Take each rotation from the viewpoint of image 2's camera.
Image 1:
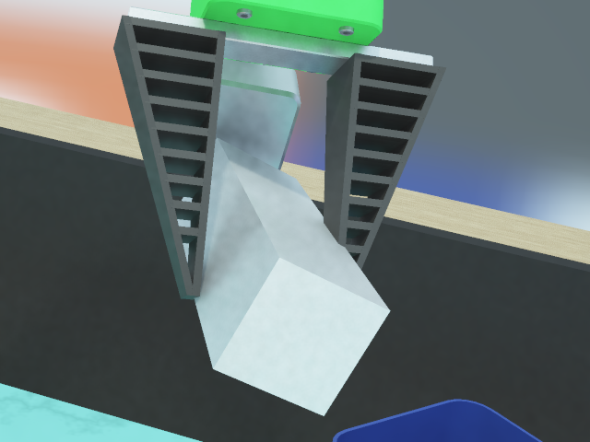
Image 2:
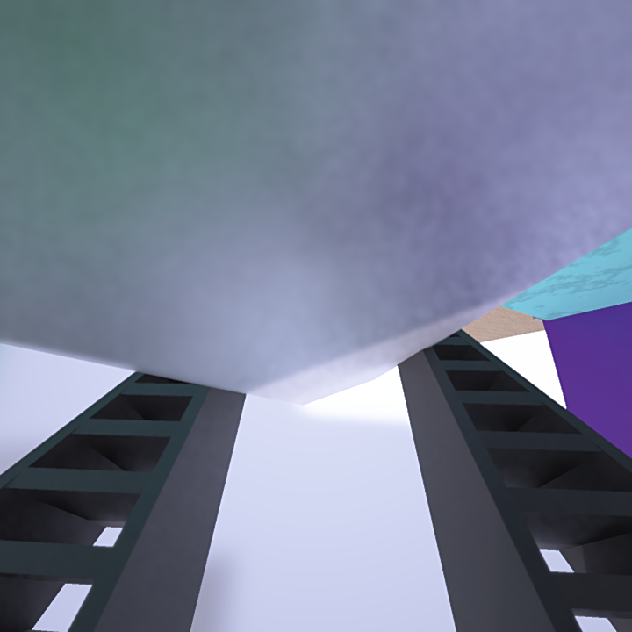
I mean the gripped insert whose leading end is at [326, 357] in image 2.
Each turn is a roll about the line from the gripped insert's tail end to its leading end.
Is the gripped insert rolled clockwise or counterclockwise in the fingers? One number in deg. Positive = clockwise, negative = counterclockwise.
-20
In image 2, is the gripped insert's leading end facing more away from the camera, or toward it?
Away
